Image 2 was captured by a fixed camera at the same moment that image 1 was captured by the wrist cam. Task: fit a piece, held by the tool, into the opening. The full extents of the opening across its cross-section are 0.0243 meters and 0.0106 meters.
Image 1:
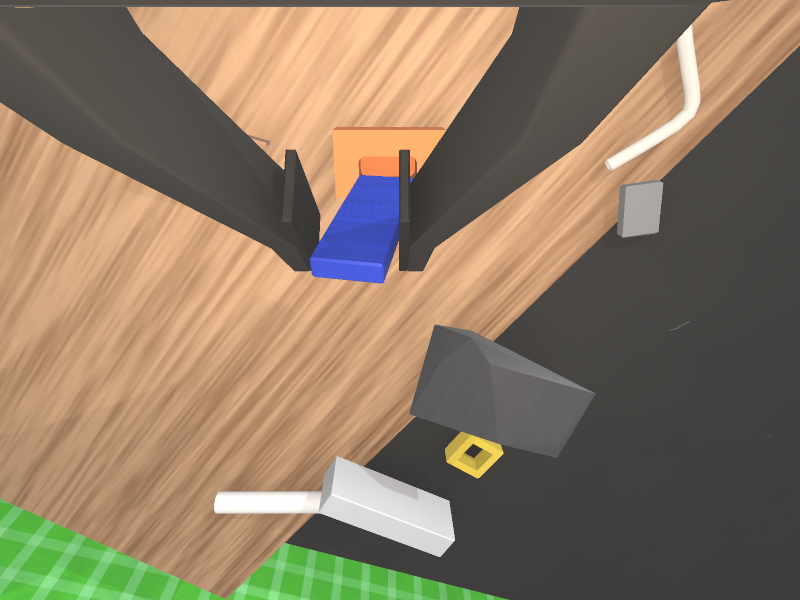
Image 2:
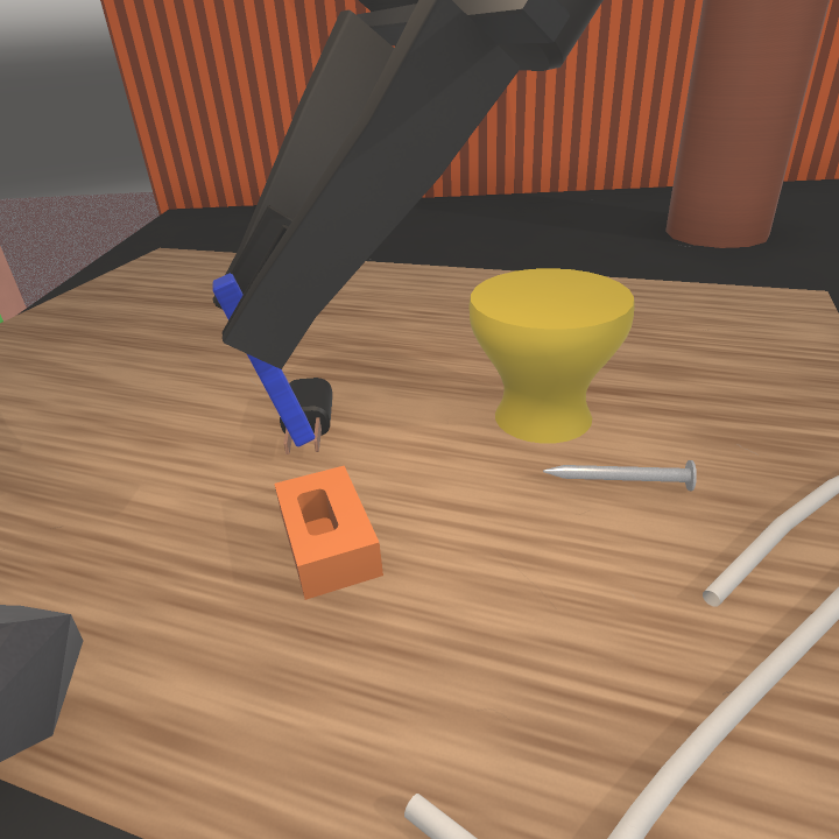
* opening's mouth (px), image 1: (387, 169)
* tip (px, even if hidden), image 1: (387, 184)
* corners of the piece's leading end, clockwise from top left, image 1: (360, 175), (414, 179), (414, 193), (361, 189)
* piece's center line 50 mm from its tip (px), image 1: (349, 264)
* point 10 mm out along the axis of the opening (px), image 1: (387, 173)
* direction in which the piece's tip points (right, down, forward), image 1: [0.19, -0.63, 0.76]
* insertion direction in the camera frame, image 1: [-0.02, -0.42, 0.91]
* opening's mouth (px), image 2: (317, 511)
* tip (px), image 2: (302, 433)
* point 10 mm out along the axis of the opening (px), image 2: (313, 489)
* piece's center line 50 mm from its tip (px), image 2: (227, 290)
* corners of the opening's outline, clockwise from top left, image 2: (295, 494), (324, 487), (340, 528), (309, 537)
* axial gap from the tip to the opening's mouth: 33.2 mm
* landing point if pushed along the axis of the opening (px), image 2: (317, 511)
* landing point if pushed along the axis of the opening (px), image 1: (387, 169)

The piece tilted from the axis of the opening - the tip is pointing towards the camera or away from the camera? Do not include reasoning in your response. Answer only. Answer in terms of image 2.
towards

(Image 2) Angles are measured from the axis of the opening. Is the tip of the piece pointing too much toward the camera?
Yes

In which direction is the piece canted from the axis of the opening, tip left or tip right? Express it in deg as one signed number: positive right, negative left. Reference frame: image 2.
16
